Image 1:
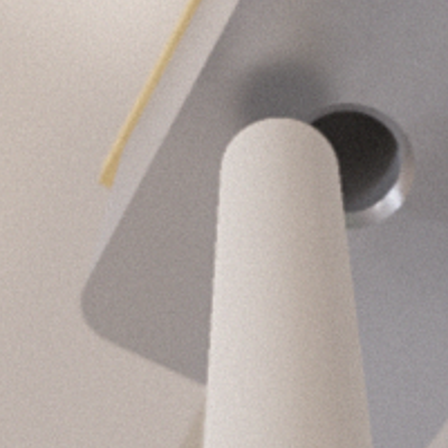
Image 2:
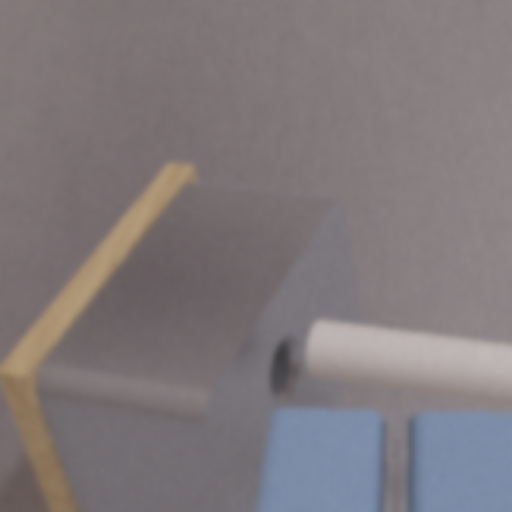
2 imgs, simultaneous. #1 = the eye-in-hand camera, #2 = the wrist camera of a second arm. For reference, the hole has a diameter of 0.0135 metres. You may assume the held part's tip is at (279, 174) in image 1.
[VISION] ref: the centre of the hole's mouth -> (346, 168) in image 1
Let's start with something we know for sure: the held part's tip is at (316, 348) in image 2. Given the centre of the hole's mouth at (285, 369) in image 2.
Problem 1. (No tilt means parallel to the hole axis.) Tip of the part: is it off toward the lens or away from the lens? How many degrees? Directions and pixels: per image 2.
Toward the lens, 2°
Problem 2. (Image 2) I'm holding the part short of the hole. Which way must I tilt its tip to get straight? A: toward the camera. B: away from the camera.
B
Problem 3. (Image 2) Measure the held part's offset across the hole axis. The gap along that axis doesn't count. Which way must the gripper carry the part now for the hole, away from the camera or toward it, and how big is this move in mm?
Away from the camera, 6.2 mm.
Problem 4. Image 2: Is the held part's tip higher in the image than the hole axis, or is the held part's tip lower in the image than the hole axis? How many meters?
higher, 0.0059 m
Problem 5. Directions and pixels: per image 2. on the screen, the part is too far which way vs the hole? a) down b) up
b
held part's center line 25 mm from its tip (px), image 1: (283, 281)
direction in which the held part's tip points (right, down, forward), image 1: [-0.03, -0.56, 0.83]
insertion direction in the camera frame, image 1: [0.00, -0.58, 0.81]
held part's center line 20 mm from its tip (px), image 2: (400, 360)
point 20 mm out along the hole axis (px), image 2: (364, 382)
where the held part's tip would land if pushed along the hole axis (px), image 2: (278, 342)
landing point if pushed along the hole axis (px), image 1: (281, 138)
